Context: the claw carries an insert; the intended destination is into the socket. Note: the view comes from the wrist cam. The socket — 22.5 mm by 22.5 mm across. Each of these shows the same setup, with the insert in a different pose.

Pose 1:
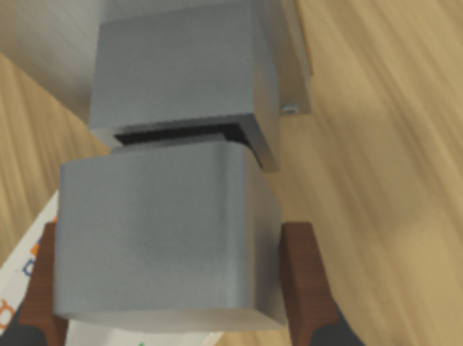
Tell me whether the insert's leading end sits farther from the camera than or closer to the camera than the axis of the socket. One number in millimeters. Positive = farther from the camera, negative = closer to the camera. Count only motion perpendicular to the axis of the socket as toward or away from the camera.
0.6
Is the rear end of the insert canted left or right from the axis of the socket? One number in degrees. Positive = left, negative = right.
-2
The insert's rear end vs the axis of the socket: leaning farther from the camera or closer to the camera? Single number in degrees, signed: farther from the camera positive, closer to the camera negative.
-1
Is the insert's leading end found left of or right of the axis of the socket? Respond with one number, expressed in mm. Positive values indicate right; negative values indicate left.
-1.8
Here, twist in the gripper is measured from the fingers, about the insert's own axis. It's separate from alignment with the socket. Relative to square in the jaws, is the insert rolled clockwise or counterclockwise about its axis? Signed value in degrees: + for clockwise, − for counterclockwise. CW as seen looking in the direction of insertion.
-18

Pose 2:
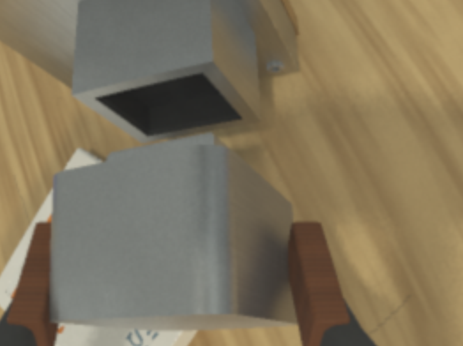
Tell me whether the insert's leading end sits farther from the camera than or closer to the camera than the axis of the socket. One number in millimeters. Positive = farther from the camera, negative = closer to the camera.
-5.0
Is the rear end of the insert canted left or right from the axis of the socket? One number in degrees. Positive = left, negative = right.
0
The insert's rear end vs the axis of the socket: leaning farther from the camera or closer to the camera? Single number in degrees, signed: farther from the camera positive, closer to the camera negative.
0
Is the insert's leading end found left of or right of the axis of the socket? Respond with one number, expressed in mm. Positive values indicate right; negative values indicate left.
2.2
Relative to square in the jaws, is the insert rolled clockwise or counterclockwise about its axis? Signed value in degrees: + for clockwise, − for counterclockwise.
-26
